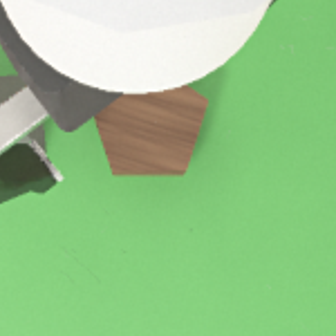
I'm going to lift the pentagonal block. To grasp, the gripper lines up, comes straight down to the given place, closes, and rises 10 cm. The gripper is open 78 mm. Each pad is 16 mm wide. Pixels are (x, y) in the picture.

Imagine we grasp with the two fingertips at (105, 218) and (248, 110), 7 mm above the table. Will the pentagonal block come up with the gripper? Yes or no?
No
